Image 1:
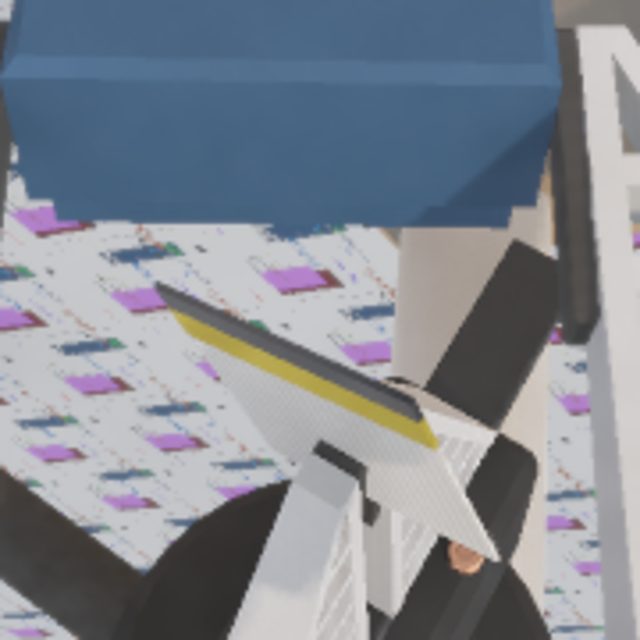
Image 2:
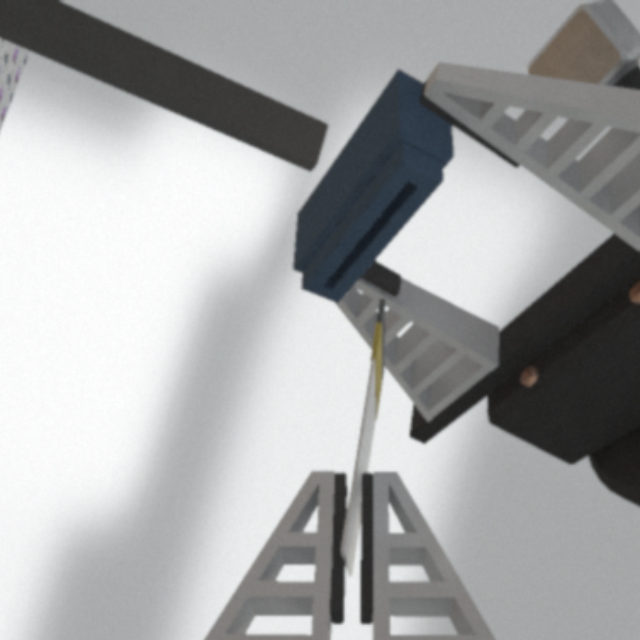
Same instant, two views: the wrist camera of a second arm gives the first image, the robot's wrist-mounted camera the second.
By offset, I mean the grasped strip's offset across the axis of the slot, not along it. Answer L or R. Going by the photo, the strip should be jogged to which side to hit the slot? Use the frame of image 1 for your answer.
R
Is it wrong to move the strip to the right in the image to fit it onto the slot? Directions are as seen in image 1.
No
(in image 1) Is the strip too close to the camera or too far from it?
Too close
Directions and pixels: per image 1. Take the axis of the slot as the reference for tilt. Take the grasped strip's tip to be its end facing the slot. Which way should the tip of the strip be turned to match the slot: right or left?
Right
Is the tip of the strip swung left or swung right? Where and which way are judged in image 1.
It's swung left.
